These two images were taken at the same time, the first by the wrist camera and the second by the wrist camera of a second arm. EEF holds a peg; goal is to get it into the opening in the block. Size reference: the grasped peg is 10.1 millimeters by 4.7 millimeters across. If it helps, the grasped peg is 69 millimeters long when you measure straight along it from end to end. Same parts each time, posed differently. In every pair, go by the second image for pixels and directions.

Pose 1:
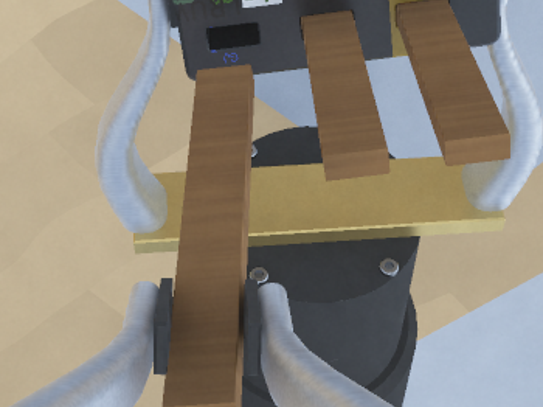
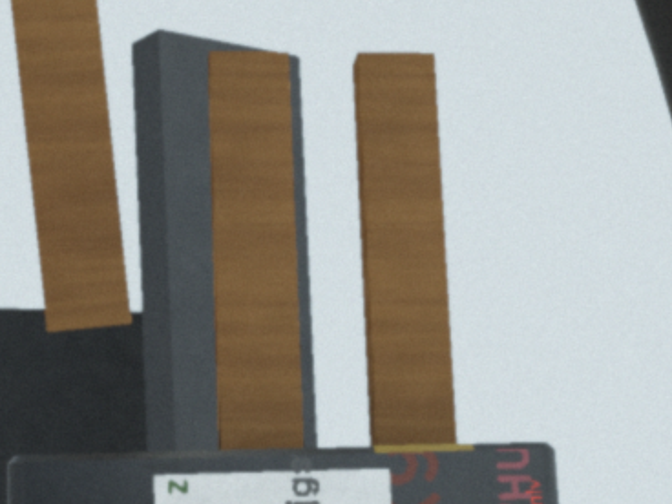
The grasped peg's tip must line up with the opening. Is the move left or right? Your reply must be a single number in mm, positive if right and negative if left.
+1.6

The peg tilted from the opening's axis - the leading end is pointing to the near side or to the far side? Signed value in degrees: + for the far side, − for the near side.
+13
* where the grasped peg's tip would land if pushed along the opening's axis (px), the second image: [91, 460]
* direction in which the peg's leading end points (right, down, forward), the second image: [0.10, 0.99, 0.08]
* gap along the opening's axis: 16.3 mm

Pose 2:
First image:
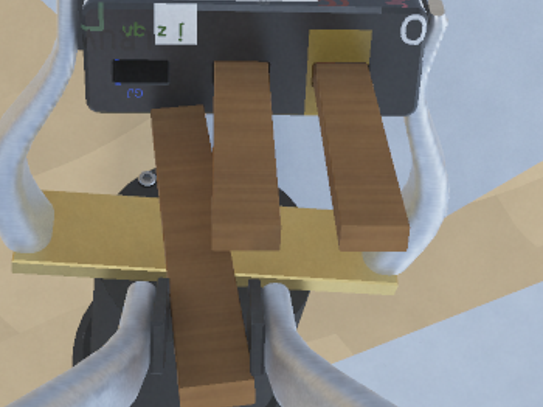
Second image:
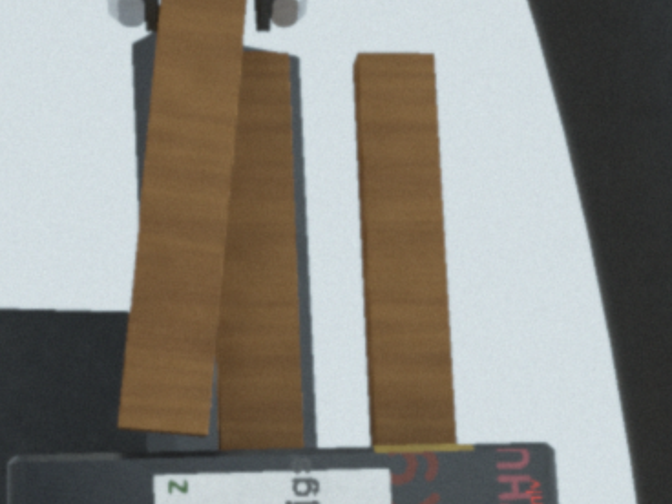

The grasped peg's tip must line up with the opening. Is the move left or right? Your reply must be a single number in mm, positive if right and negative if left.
-6.8

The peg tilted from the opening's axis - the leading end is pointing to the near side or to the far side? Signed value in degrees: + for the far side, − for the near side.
+3

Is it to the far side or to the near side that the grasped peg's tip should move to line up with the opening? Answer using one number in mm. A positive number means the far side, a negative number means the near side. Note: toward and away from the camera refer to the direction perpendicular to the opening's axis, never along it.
+8.5
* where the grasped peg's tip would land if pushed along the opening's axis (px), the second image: [162, 451]
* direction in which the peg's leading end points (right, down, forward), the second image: [-0.08, 0.99, -0.13]
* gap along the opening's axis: 2.2 mm

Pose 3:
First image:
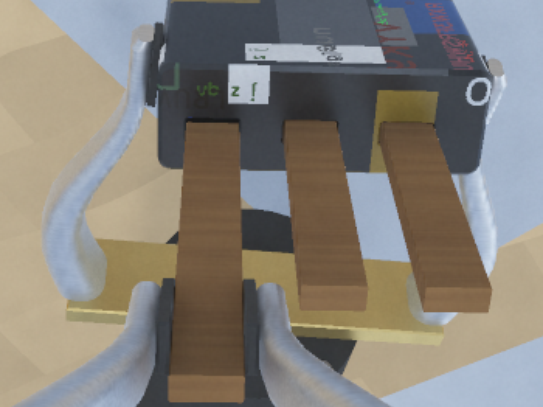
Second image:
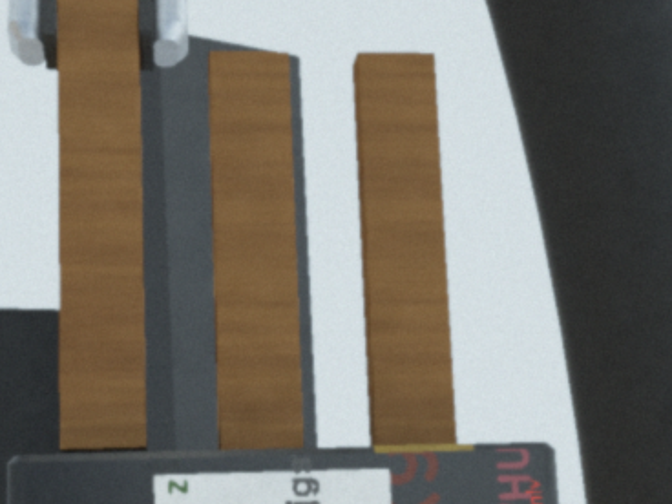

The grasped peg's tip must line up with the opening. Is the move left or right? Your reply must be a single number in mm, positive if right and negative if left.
0.0

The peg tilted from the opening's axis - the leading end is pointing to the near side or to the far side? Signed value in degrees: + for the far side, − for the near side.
0

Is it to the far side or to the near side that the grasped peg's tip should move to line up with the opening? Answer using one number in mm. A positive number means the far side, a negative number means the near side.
0.0
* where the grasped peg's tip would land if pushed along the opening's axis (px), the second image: [104, 459]
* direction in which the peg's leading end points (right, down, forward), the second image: [0.04, 0.99, -0.16]
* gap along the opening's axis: 1.2 mm

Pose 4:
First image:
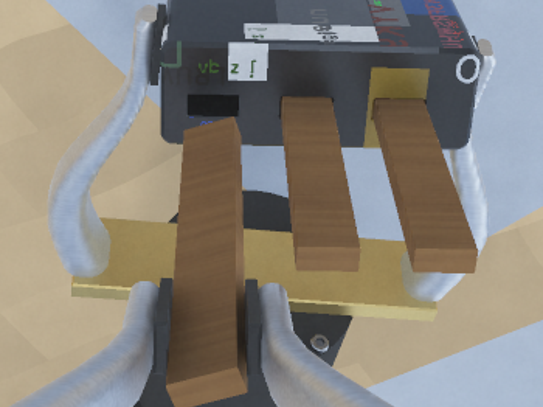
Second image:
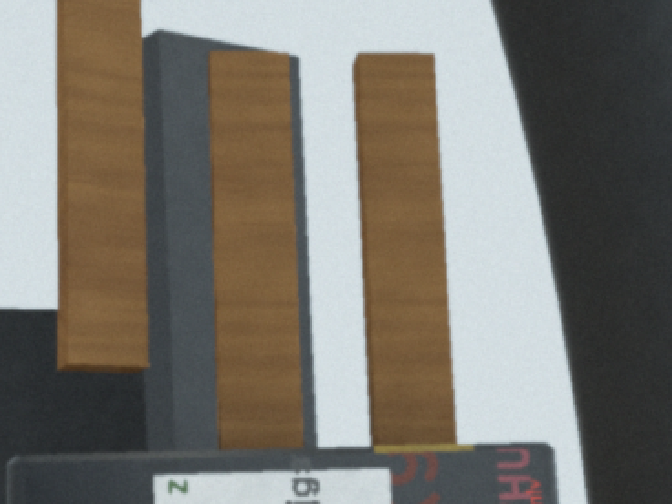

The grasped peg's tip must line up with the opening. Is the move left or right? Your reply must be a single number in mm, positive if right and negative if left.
0.0

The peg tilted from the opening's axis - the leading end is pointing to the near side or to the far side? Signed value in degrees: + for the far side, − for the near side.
0

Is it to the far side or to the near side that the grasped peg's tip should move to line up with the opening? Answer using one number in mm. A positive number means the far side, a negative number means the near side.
0.0
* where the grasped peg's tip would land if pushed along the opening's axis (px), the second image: [104, 459]
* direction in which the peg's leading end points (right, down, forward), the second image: [0.04, 0.99, -0.16]
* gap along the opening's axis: 11.1 mm

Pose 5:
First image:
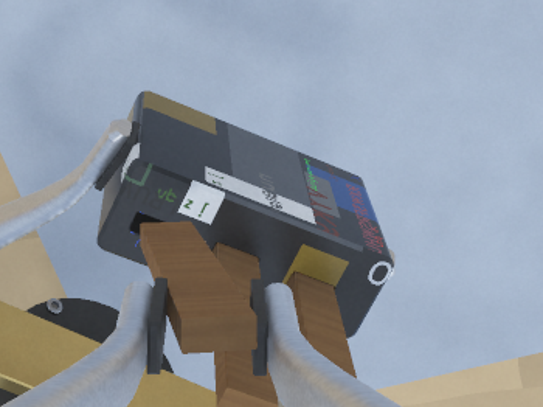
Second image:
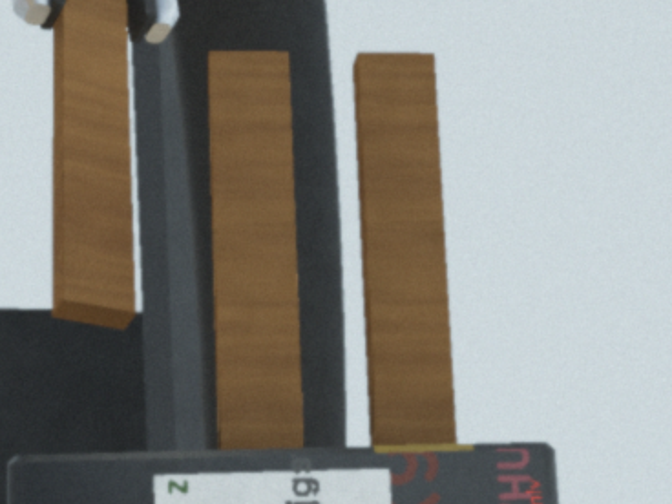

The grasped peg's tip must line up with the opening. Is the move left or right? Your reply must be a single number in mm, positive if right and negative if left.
+1.0

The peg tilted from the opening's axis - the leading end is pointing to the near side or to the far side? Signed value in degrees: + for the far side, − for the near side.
-19

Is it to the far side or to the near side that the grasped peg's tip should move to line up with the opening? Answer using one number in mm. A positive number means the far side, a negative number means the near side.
-10.2
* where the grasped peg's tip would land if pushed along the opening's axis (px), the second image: [95, 467]
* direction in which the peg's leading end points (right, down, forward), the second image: [0.08, 0.88, -0.46]
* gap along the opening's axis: 19.9 mm

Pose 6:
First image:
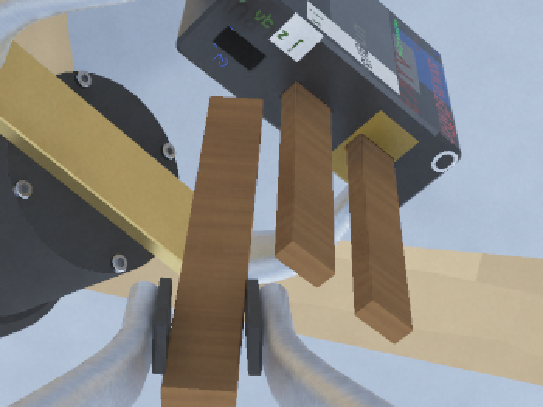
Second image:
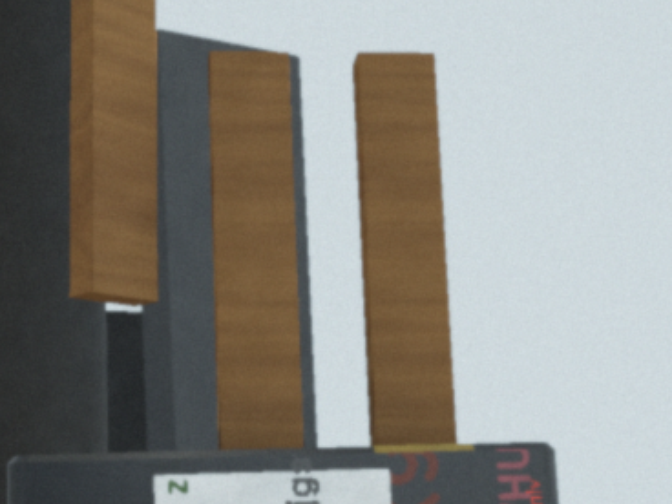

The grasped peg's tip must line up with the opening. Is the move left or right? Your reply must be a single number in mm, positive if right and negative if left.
-1.5

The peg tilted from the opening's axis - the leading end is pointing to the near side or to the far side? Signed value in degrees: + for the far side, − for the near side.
+2

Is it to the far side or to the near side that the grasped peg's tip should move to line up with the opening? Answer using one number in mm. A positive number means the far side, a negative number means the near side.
+0.8
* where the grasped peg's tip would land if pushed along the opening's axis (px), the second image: [116, 459]
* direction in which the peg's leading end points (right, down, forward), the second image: [0.02, 0.99, -0.12]
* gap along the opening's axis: 19.5 mm
